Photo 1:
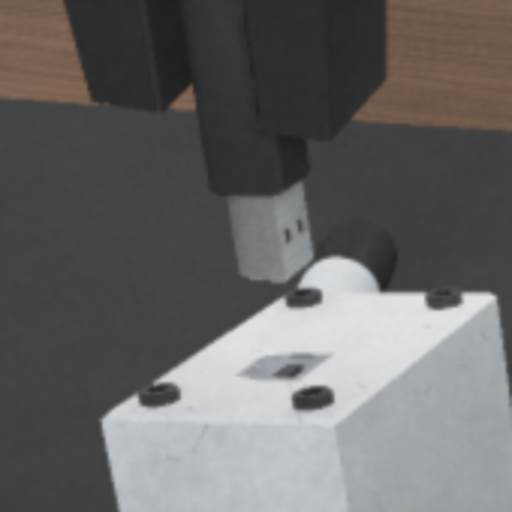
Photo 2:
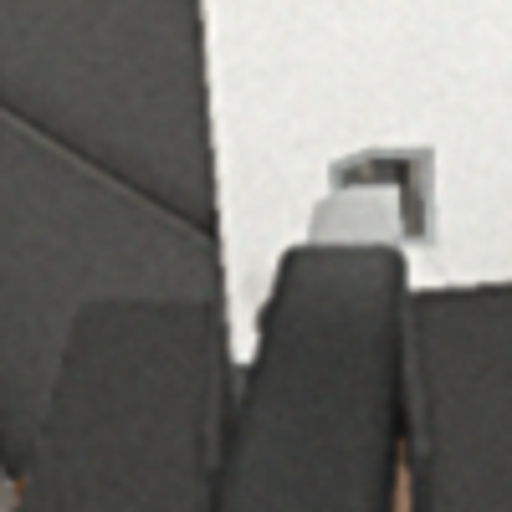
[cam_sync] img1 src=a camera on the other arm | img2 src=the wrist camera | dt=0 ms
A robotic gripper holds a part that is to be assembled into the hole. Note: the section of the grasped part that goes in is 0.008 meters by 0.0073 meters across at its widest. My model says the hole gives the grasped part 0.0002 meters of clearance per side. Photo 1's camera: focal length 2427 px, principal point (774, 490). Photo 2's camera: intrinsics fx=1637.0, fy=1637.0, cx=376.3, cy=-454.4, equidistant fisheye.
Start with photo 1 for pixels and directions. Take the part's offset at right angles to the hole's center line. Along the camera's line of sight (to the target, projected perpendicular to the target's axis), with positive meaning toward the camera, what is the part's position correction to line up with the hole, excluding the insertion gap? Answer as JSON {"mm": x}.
{"mm": 3}
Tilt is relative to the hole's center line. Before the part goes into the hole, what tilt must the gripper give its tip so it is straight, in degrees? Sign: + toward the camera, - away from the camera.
+5°
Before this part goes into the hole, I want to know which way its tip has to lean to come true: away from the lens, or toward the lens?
Toward the lens
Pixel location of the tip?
(275, 269)
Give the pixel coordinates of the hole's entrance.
(282, 366)
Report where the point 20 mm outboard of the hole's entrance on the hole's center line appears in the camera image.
(257, 220)
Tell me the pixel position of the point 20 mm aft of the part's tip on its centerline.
(251, 123)
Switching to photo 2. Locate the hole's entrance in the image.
(382, 198)
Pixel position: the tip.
(358, 226)
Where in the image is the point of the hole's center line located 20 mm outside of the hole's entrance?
(353, 295)
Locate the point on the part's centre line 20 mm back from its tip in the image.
(336, 351)
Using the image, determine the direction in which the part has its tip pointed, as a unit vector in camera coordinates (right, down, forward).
[0.07, -0.10, 0.99]
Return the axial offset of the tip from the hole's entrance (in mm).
12
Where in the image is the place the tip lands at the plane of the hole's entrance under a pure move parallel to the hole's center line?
(377, 170)
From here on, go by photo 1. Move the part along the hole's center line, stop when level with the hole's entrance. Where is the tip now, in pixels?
(290, 359)
